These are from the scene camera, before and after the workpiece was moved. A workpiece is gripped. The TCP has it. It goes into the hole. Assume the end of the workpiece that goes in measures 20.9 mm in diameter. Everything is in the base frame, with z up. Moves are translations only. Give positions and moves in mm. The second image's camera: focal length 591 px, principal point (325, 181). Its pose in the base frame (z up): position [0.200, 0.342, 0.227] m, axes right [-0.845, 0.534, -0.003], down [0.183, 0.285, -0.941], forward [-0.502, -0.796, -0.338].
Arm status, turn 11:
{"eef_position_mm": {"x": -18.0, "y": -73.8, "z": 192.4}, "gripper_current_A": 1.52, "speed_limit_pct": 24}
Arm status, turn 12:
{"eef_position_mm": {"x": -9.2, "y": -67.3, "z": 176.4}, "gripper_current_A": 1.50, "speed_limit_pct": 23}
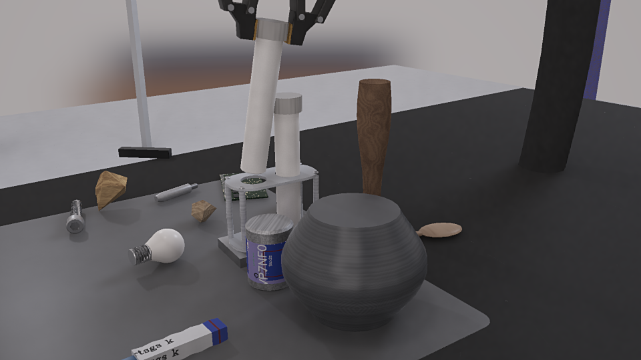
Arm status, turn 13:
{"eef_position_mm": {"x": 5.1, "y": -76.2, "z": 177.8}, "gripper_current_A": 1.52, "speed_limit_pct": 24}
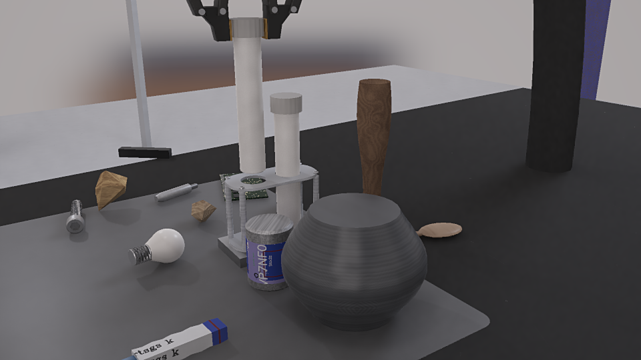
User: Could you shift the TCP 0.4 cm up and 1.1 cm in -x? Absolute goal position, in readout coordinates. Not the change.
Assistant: {"x": -5.9, "y": -76.2, "z": 181.8}
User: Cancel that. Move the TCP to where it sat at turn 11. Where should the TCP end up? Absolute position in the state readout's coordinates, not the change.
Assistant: {"x": -18.0, "y": -73.8, "z": 192.4}
